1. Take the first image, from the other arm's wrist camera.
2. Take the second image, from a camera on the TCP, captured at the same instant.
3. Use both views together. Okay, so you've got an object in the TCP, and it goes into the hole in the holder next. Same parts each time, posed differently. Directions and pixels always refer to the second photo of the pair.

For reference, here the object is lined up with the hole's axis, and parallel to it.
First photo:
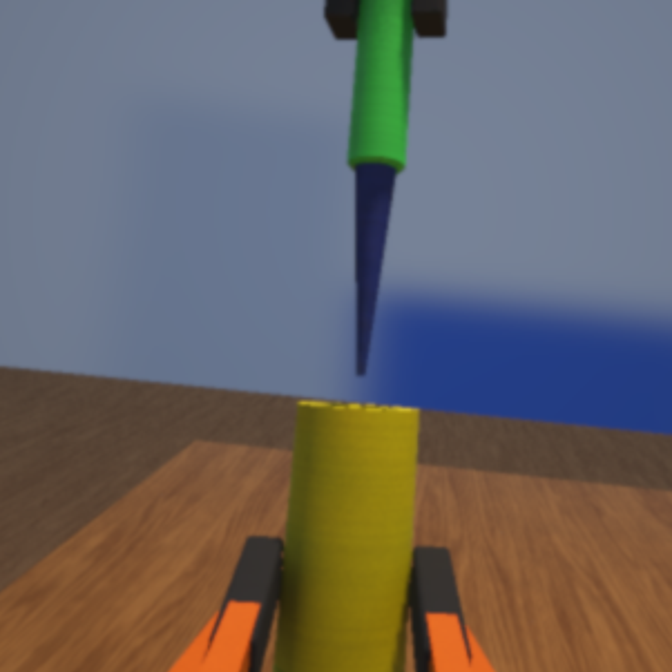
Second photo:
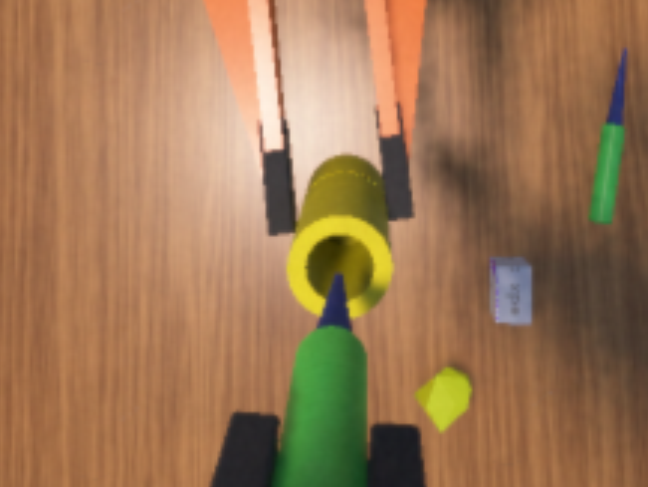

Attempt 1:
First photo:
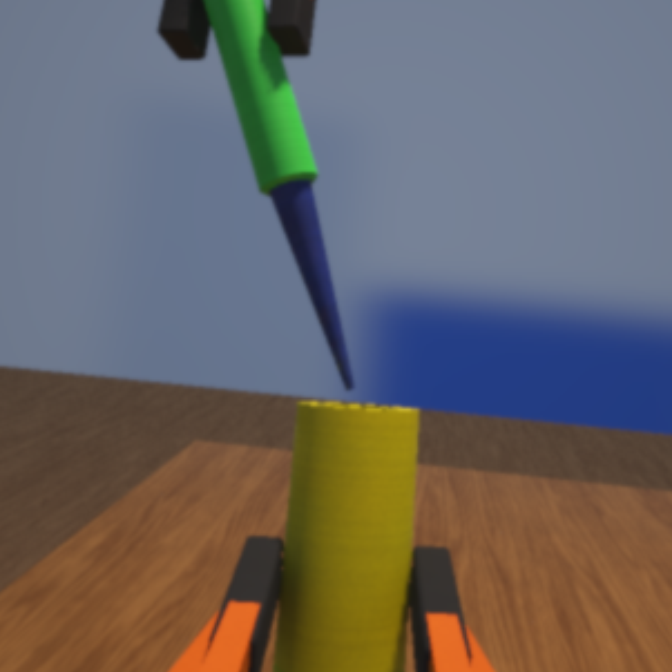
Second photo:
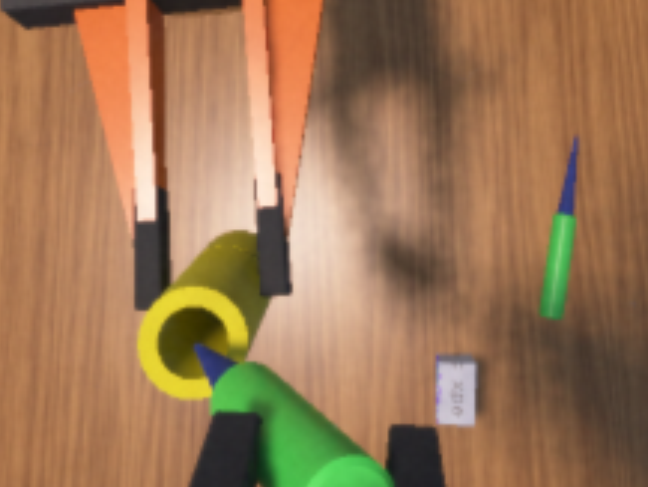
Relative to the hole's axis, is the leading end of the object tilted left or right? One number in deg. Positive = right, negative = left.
-21
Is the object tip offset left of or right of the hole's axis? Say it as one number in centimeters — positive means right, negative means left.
+0.19
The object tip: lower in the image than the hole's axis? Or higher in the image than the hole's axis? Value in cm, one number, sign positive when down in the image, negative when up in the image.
+0.01
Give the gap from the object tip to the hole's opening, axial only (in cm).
0.33

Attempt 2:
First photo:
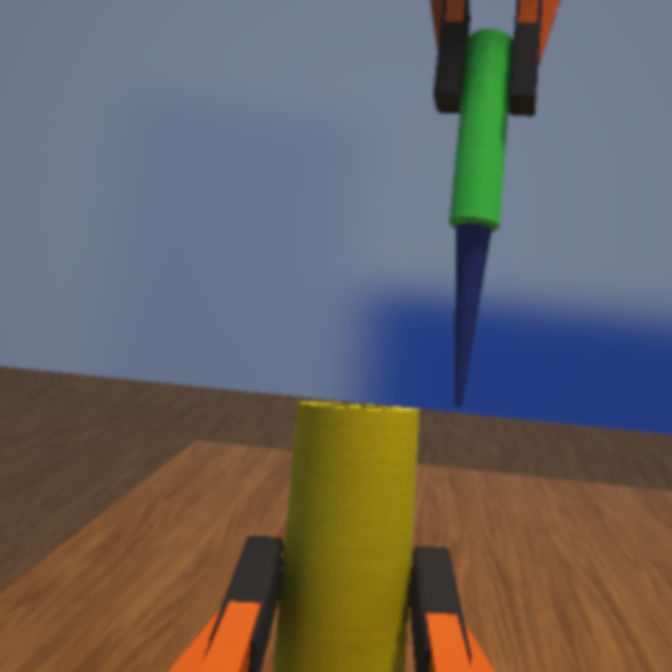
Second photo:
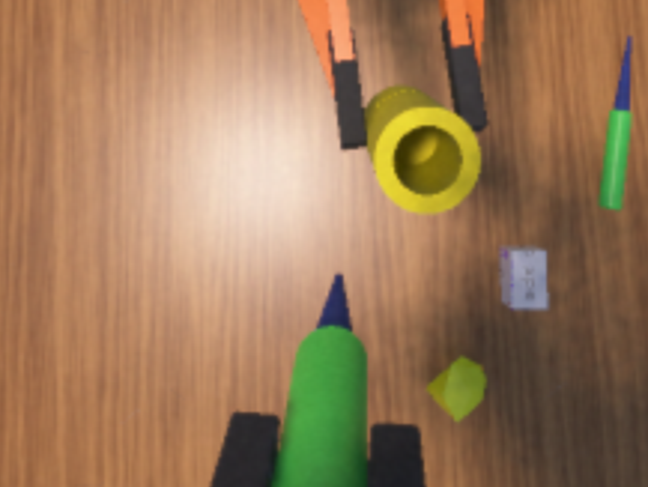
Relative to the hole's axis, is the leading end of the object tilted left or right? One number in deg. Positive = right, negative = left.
+3
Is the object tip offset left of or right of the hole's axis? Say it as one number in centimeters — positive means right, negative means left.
-2.11
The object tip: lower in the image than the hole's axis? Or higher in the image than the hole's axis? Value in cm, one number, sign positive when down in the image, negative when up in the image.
+2.69
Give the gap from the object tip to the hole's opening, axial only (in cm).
0.05

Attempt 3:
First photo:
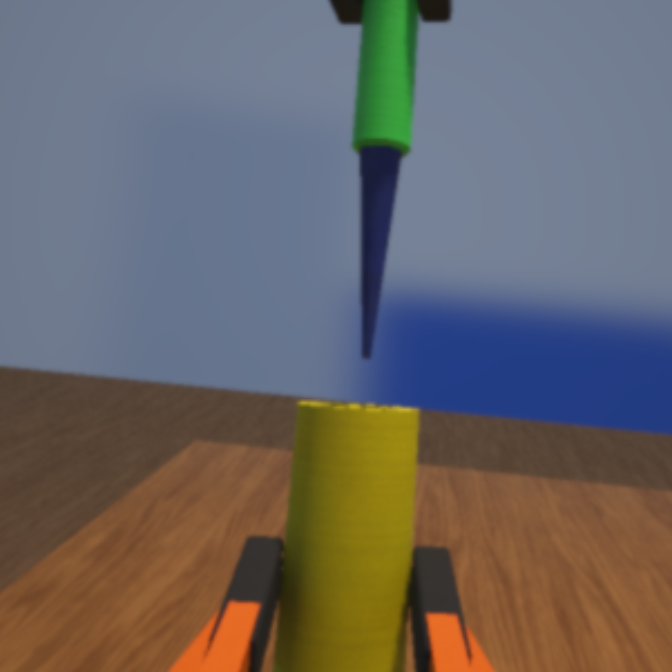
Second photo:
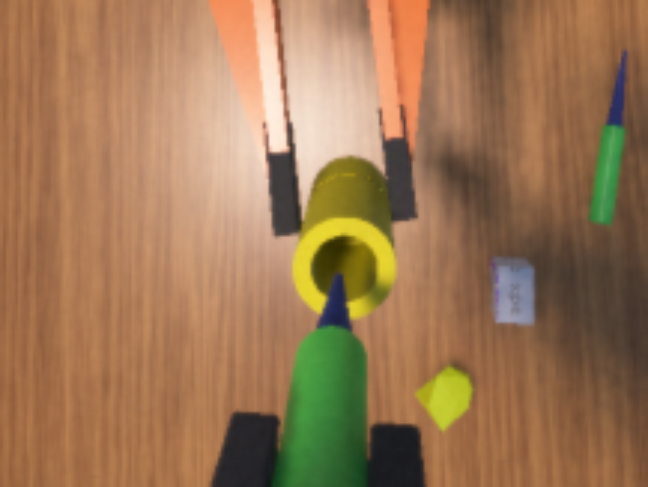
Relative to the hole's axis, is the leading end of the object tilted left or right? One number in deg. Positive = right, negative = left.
0
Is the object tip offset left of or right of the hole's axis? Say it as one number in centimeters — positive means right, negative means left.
-0.11
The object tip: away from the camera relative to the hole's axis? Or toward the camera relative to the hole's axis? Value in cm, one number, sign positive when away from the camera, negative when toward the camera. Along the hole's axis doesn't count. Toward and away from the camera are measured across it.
-0.13
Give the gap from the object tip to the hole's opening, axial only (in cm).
0.98

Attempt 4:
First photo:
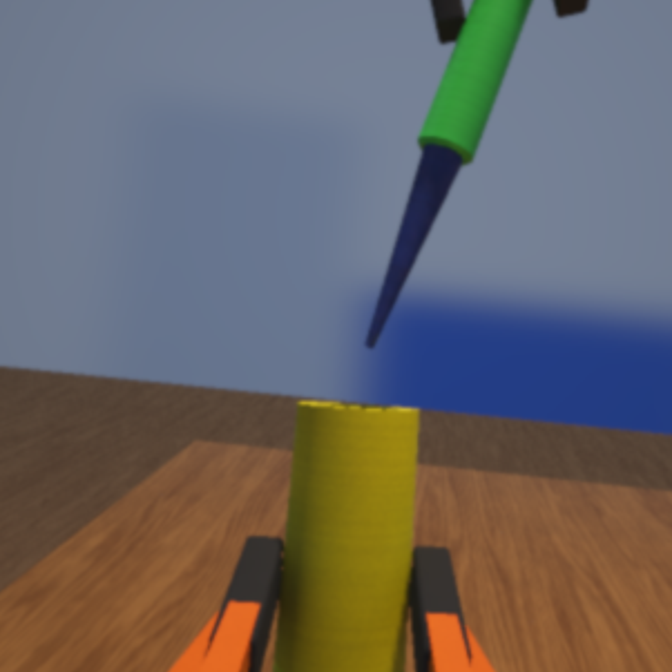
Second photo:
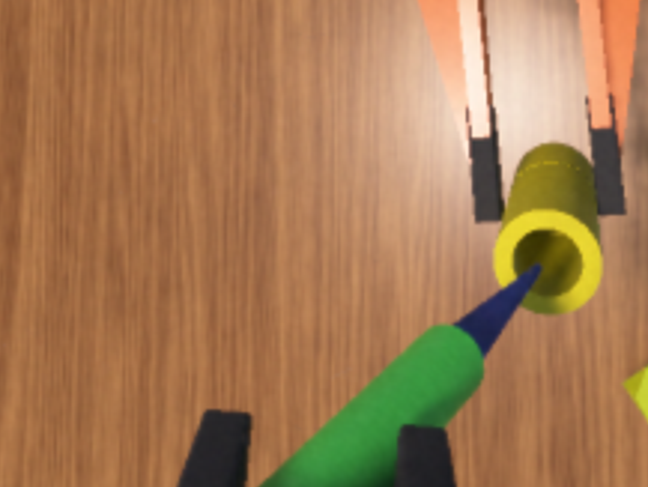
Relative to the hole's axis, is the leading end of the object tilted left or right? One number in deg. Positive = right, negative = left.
+17
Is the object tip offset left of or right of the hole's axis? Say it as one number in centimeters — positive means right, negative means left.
-0.19
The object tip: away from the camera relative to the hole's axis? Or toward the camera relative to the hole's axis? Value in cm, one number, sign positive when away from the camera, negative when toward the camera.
-0.28
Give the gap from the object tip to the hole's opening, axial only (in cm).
1.21
